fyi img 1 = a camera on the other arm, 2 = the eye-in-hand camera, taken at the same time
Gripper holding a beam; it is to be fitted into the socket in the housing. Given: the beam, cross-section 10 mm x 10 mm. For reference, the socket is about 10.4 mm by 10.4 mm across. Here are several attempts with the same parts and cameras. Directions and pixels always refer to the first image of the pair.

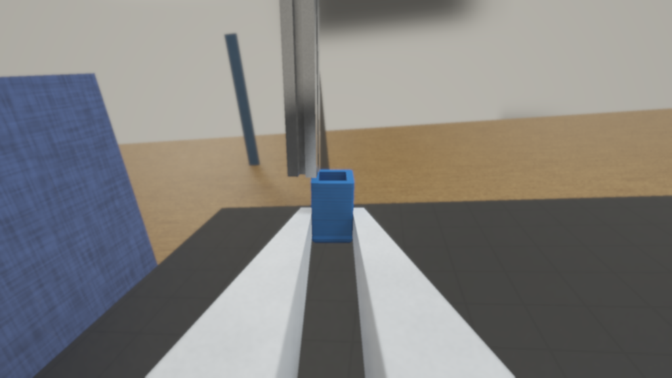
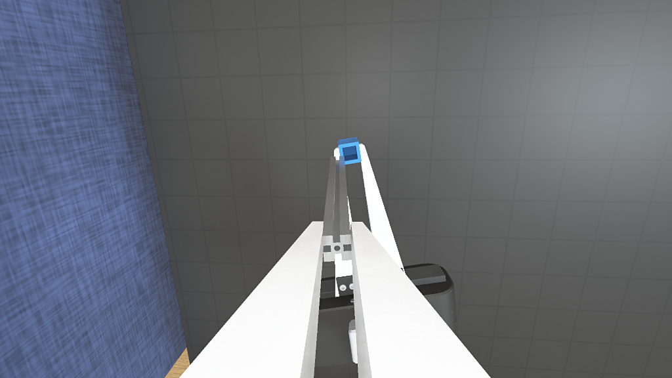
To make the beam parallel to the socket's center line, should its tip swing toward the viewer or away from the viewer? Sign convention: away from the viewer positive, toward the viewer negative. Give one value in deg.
0.0

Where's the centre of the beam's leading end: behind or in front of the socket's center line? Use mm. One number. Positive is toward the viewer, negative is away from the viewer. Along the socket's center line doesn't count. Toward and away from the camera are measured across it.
4.4
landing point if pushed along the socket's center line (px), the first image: (304,180)
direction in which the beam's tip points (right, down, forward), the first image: [-0.01, 0.93, 0.37]

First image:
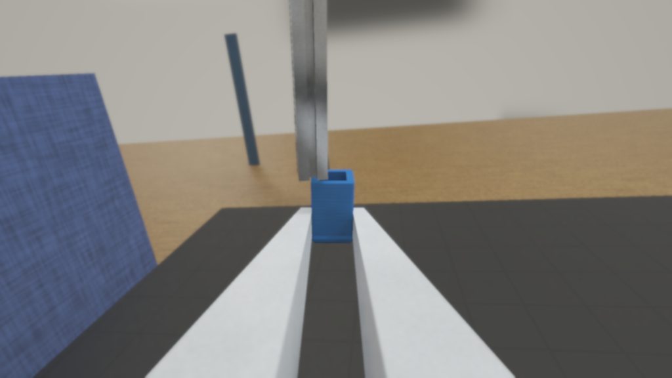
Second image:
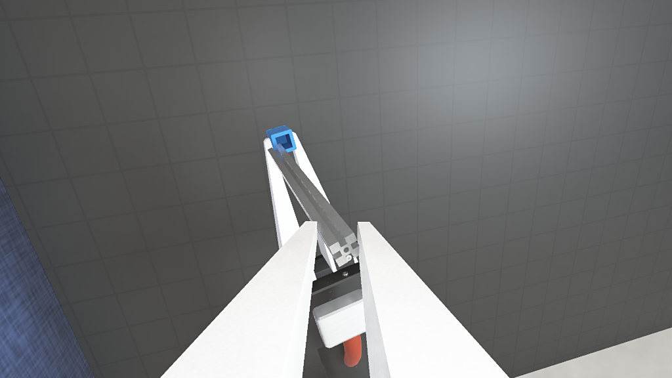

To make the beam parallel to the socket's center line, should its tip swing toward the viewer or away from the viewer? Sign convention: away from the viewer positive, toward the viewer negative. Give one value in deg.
-3.0

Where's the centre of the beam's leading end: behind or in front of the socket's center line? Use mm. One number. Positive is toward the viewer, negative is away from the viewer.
4.5
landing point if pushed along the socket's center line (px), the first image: (312,180)
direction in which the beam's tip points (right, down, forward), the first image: [0.00, 0.91, 0.41]
